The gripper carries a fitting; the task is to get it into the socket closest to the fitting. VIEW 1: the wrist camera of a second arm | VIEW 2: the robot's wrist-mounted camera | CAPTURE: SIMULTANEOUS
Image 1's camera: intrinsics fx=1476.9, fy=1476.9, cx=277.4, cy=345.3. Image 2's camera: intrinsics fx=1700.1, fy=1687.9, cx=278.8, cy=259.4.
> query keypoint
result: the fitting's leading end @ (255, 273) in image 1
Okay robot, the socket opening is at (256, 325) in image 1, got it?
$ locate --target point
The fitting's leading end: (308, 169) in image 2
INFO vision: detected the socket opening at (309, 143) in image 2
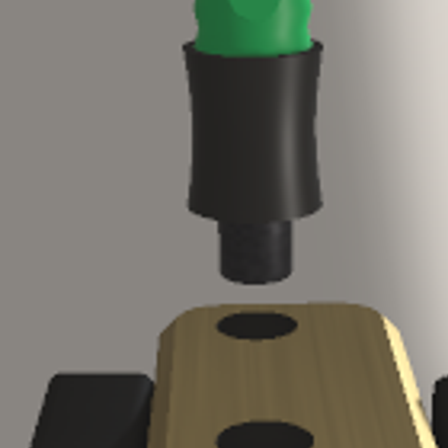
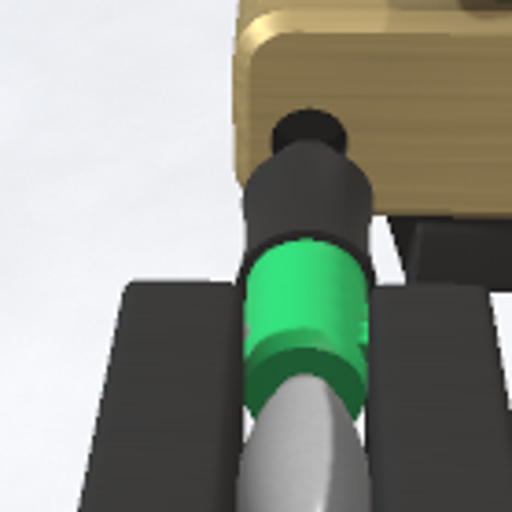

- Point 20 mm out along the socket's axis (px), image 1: (254, 121)
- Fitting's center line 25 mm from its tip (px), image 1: (252, 7)
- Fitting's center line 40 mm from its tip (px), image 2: (304, 420)
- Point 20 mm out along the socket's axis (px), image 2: (307, 248)
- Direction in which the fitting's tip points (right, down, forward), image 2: [0.02, -0.54, 0.84]
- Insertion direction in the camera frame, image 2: [0.02, -0.54, 0.84]
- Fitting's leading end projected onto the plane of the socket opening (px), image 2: (309, 143)
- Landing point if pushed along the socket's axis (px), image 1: (256, 325)
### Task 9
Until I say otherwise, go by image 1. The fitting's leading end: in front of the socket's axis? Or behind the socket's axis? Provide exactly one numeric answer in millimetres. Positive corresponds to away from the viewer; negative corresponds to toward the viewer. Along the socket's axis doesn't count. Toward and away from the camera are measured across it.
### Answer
0.0
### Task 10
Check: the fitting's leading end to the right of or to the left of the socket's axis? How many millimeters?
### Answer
0.0 mm
